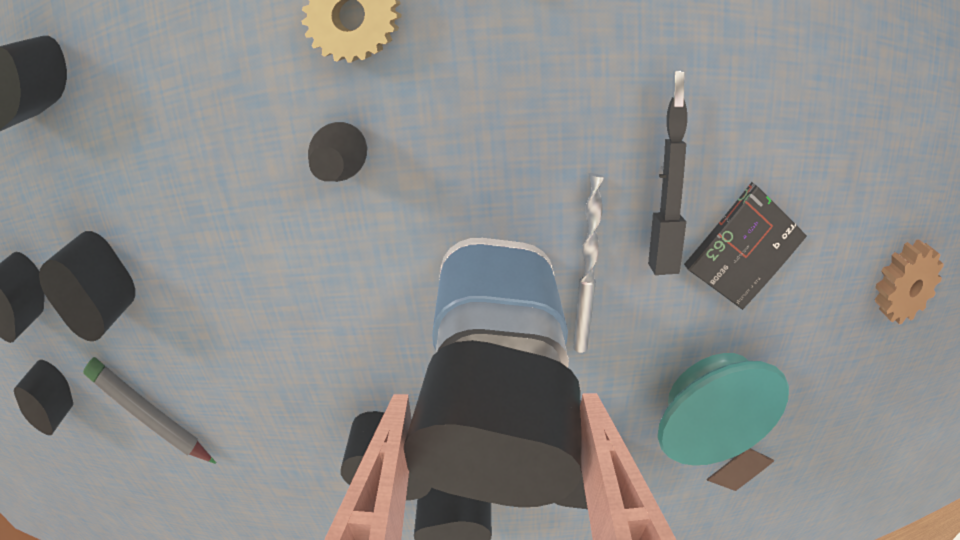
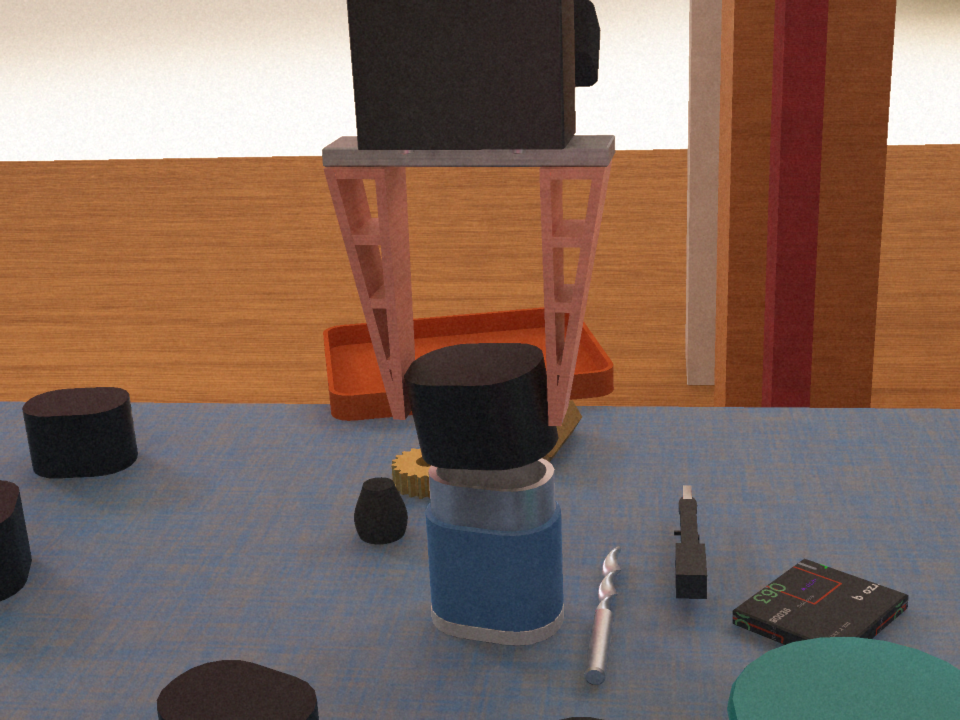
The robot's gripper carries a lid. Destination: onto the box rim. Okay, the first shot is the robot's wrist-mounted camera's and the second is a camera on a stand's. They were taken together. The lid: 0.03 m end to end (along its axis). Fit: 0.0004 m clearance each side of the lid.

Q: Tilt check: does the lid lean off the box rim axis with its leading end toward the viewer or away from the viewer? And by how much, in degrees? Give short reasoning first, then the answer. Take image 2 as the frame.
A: If it were straight, the lid would be seen about 66° from end-on
It's seen about 65° from end-on
Its rear end leans 66 - 65 = 1° toward the viewer, so its leading end points away from the viewer
=> Away, 1°

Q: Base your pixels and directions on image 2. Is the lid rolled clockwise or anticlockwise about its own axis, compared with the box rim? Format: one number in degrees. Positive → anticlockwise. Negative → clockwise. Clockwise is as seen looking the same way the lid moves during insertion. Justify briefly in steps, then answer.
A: Across its leading end, its midline runs from (428,444) to (554,448)
Matched to the box rim, that would run from (426,447) to (556,445)
So it's rolled about 5° clockwise
=> -5

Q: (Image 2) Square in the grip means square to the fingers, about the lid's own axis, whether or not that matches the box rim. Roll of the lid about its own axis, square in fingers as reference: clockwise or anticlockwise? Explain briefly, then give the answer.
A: Across its leading end, its midline runs from (428,444) to (554,448)
Square in the fingers, that would run from (423,451) to (557,440)
So it's rolled about 12° clockwise
=> Clockwise

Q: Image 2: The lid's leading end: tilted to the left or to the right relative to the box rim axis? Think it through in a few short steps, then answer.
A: Leading end at (489,446)
20 mm back along its center line: (478,391)
If it were straight, that would be at (487,390)
The difference has a component of 8.7 px to the left
At about 3.07 px/mm, that's 8.7 / 3.07 = 2.8 mm
Its rear end leans asin(2.8 / 20) = 8° that way, so its leading end points to the right
=> Right

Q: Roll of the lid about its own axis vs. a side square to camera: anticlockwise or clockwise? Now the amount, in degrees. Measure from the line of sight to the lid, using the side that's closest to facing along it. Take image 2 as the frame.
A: Clockwise, 29°

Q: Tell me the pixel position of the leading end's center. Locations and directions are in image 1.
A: (502,387)

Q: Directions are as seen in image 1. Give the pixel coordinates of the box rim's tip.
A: (501,368)

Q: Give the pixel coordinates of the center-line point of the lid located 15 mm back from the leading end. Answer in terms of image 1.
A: (497,426)

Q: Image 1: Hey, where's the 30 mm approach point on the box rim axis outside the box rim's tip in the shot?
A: (505,442)

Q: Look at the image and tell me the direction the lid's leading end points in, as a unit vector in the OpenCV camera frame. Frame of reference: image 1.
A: [0.13, -0.55, 0.83]

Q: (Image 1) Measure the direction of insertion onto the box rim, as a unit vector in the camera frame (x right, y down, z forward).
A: [0.00, -0.50, 0.87]

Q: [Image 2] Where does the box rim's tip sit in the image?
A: (491,470)

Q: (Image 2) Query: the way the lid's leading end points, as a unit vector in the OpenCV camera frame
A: [0.18, 0.91, 0.37]

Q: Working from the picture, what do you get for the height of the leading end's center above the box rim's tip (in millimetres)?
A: 8.7 mm

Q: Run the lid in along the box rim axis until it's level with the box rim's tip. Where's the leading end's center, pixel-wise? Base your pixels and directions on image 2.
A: (490,470)

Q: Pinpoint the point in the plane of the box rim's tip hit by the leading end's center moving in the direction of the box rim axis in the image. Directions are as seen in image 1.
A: (501,368)
